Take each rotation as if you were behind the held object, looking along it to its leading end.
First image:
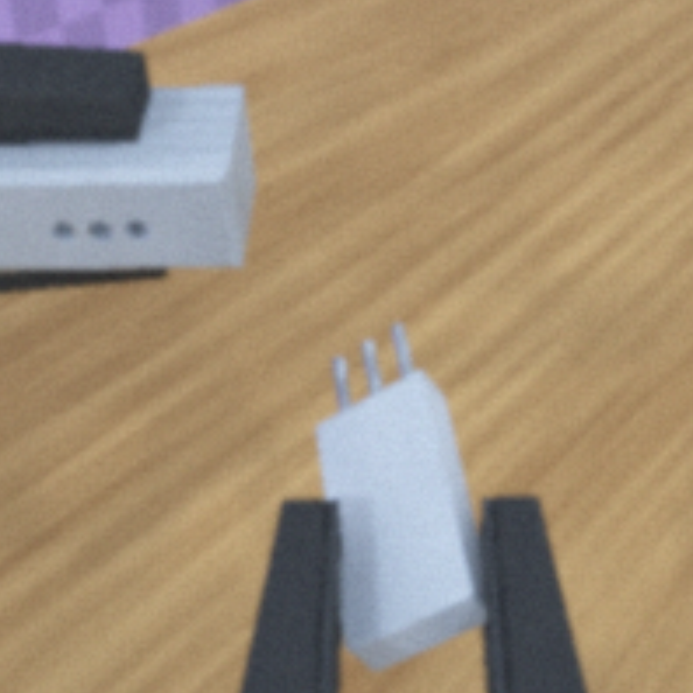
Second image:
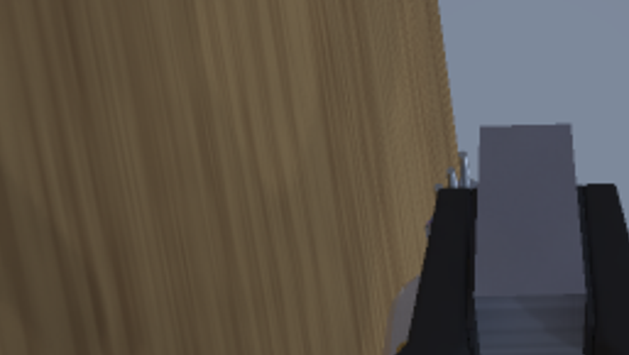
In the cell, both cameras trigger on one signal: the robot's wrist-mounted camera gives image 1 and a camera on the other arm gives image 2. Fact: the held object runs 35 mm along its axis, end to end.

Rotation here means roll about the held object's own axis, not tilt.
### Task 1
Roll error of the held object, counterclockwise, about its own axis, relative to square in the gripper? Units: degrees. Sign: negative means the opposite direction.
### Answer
29.5

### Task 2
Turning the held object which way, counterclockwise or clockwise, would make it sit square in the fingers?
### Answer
Clockwise
